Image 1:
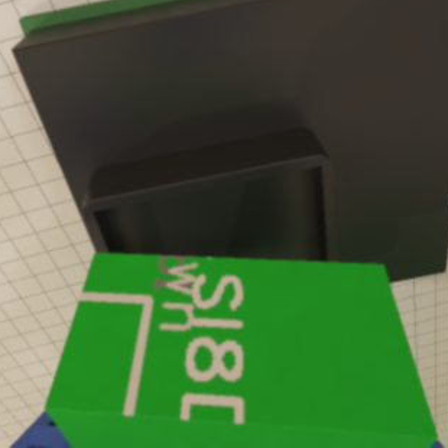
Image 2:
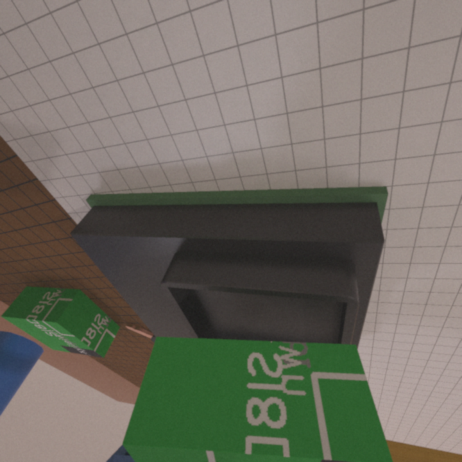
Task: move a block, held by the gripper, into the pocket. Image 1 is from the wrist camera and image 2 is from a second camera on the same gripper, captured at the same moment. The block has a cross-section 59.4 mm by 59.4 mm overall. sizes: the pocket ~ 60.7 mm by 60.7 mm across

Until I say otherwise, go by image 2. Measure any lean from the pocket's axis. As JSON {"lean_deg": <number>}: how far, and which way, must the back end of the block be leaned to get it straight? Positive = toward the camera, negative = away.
{"lean_deg": -10}
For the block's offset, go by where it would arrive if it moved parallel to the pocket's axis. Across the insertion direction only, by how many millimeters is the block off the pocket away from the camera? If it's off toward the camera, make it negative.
+1.4 mm
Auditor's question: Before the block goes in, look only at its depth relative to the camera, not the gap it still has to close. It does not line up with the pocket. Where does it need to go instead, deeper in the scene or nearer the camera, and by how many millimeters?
Nearer the camera, 1.4 mm
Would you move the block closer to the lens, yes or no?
Yes
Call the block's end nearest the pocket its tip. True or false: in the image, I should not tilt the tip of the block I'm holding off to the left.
True
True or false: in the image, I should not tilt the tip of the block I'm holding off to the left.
True
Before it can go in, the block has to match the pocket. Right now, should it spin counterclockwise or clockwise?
counterclockwise
